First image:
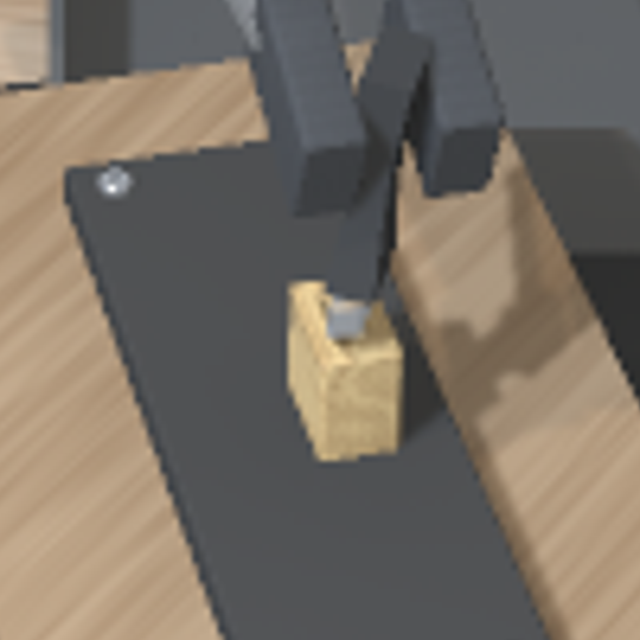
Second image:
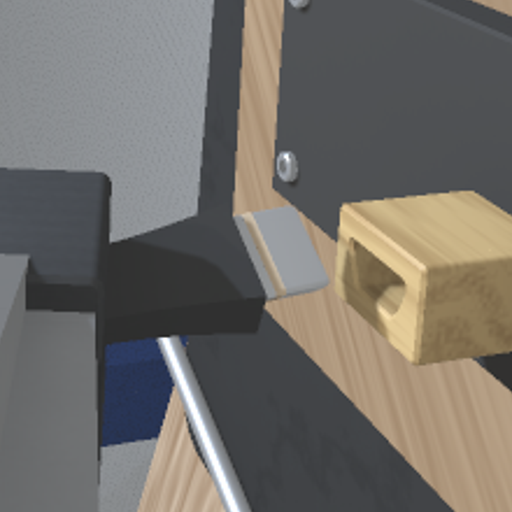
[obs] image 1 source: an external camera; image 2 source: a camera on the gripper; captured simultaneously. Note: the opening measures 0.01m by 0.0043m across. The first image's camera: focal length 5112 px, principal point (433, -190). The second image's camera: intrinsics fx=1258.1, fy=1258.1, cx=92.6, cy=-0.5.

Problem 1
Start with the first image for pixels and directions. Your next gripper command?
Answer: Tilt the gripped part's rear end 6° to the left, pivoting on its tip. Turn it 29° anticlockwise, as seen from its rear end. Move the gripped part 0.5 mm to the left and 5.3 mm away from the viewer. Then slide it straight in.
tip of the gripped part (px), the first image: (350, 317)
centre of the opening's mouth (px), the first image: (346, 317)
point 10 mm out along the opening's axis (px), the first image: (348, 251)
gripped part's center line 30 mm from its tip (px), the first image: (386, 118)
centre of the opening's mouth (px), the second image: (374, 281)
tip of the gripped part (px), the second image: (308, 253)
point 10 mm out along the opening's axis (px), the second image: (279, 293)
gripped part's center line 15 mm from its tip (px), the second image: (163, 282)
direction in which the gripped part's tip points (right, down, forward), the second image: [0.96, -0.14, 0.23]
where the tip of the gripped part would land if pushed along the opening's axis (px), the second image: (348, 249)
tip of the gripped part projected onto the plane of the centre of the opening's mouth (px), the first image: (349, 346)
